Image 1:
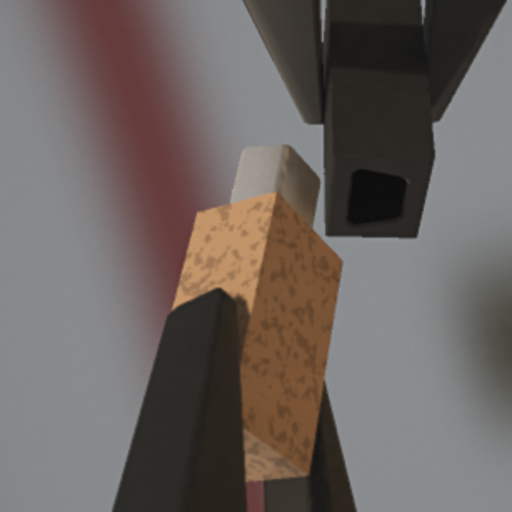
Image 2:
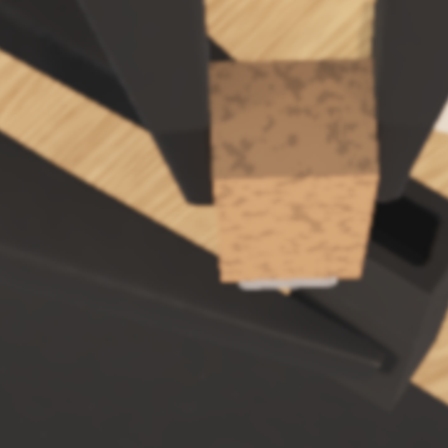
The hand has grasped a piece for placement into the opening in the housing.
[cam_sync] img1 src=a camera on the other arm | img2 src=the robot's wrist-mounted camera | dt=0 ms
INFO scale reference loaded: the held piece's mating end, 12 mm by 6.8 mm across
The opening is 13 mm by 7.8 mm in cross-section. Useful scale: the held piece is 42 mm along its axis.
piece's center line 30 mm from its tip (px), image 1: (245, 361)
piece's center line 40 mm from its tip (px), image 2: (292, 126)
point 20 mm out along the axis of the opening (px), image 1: (383, 319)

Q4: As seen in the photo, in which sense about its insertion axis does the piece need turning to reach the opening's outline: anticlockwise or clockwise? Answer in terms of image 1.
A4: clockwise

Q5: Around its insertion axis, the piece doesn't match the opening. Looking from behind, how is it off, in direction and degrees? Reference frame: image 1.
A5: Counter-clockwise by 35°
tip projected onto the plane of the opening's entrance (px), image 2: (286, 265)
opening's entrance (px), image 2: (393, 219)
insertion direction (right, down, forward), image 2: [-0.10, 0.34, 0.94]
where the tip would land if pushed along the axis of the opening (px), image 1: (286, 162)
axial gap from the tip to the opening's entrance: 0.9 mm

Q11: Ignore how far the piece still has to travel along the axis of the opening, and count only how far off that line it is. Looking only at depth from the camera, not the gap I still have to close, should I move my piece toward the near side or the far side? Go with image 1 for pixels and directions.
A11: Toward the far side.

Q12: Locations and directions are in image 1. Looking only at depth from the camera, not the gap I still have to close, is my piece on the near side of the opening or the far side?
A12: It's on the near side.
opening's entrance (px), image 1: (377, 200)
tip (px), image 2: (287, 262)
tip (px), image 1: (286, 167)

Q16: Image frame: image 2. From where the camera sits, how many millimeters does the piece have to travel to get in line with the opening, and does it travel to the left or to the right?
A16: 11.8 mm, to the right

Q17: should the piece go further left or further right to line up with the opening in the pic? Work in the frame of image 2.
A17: further right
